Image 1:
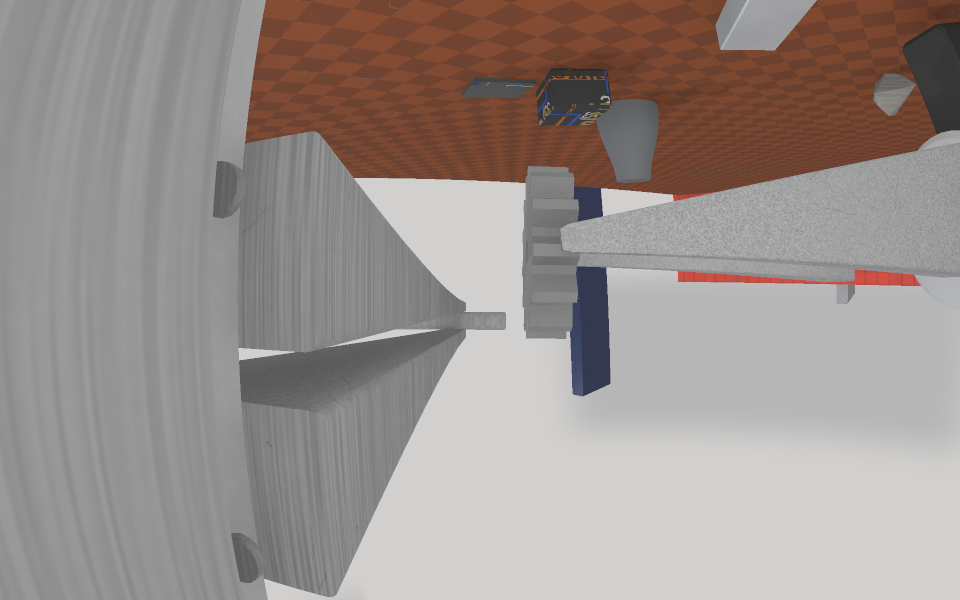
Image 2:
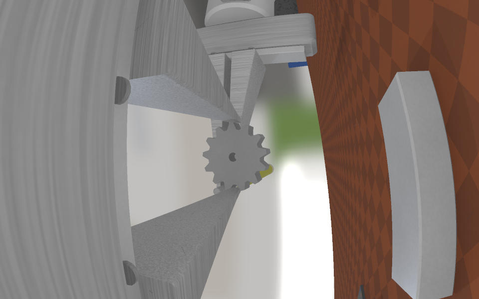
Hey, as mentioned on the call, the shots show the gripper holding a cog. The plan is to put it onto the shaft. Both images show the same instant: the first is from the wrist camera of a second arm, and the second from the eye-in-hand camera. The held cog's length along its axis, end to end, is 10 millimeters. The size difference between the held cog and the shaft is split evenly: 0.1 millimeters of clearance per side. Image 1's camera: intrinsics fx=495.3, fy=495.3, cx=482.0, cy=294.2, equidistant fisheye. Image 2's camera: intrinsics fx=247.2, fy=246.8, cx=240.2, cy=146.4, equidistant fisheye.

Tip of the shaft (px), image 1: [505, 320]
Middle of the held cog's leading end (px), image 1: [526, 252]
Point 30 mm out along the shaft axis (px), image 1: [603, 320]
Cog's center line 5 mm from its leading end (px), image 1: [546, 252]
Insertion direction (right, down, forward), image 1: [-1.00, 0.00, 0.02]
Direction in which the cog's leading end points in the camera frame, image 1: [-1.00, -0.01, 0.03]
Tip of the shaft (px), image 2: [216, 191]
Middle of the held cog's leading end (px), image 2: [238, 156]
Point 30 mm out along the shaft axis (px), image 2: [195, 200]
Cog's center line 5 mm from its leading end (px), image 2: [235, 156]
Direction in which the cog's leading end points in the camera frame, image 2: [0.35, -0.01, 0.94]
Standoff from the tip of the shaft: 4.6 mm
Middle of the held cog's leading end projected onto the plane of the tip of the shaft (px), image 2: [241, 155]
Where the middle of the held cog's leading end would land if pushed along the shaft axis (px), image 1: [508, 252]
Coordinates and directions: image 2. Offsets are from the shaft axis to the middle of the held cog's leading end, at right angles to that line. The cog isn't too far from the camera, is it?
No, it isn't.
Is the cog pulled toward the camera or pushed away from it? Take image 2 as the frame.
pulled
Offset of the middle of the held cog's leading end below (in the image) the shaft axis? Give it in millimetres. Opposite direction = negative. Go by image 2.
-18.5
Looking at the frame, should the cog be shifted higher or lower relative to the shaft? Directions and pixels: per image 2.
Lower
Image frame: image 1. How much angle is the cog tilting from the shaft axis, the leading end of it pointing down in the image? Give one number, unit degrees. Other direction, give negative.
-1
